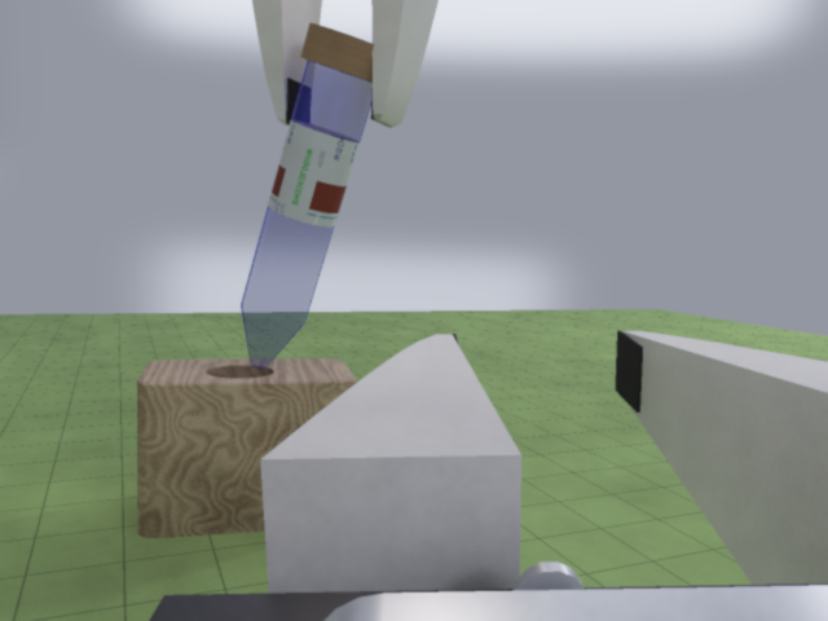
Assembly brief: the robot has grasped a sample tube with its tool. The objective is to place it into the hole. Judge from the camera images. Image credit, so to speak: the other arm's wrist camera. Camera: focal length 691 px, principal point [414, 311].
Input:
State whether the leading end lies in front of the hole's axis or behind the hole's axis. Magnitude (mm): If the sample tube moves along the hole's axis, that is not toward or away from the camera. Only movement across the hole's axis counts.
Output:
Unclear from this view: probably between 22 mm in front and 10 mm in front. A closer look or another angle would help.
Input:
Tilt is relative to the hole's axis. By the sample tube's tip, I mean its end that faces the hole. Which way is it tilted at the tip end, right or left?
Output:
left
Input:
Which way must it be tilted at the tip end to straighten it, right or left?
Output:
right
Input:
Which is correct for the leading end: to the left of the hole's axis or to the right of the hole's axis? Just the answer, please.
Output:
Right
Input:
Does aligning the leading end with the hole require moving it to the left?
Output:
Yes
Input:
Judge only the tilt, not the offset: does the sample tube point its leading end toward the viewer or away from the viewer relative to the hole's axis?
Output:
Away
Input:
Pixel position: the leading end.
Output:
[258, 365]
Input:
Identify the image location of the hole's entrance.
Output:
[240, 371]
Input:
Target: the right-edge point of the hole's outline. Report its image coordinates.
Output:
[274, 371]
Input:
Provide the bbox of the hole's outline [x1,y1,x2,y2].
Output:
[205, 365, 274, 378]
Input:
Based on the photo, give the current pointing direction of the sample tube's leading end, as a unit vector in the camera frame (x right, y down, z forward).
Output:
[-0.32, 0.91, 0.27]
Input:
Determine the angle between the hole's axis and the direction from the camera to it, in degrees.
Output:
78°
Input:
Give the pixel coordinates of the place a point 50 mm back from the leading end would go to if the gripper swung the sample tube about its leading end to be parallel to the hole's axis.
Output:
[260, 231]
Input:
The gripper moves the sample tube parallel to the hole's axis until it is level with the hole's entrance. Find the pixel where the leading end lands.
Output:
[258, 381]
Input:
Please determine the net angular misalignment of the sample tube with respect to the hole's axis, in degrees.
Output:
19°
